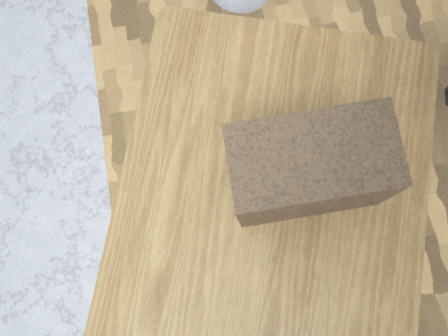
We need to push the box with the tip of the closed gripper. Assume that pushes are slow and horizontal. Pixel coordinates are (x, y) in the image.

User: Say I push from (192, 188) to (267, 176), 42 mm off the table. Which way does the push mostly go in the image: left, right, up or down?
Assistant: right

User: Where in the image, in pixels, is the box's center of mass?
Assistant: (308, 169)

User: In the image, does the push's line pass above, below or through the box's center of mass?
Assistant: Through it

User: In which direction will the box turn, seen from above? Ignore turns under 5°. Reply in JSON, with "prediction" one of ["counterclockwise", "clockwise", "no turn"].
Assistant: {"prediction": "no turn"}
